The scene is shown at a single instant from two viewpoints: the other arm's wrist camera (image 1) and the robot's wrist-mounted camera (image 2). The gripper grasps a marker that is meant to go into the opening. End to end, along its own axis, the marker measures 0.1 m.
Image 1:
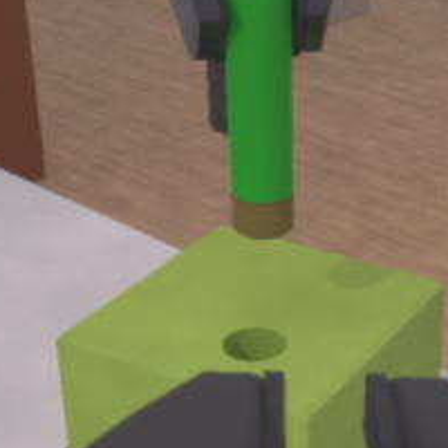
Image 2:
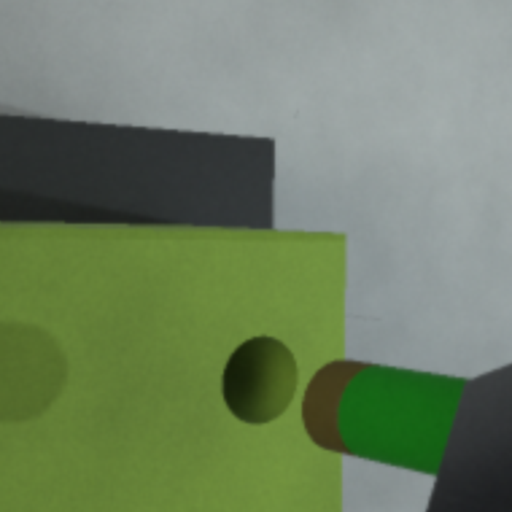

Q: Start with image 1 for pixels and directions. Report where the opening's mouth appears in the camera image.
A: (254,344)
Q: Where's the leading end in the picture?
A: (263,227)
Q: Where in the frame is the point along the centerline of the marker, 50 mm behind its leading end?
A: (257,25)
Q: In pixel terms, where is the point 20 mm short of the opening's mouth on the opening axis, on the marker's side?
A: (252,273)
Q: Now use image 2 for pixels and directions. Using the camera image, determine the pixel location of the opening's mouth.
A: (261,380)
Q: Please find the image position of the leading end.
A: (336,404)
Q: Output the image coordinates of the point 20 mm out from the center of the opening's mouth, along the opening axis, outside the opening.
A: (328,393)
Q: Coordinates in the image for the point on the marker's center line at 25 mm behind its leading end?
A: (440,425)
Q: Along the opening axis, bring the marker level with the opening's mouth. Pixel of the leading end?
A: (232,383)
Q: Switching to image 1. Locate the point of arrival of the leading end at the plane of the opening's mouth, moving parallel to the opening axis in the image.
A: (266,333)
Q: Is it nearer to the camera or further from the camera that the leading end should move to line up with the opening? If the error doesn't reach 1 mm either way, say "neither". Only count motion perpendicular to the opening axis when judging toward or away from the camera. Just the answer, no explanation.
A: Nearer
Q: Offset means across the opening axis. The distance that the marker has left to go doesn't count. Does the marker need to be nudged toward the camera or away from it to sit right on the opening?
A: Toward it
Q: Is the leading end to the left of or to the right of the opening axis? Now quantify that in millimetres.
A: Right, 3.1 mm
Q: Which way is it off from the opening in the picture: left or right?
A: Right
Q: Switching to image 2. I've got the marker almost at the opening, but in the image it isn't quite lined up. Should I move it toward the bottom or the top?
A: top
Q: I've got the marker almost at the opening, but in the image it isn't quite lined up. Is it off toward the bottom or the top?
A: bottom
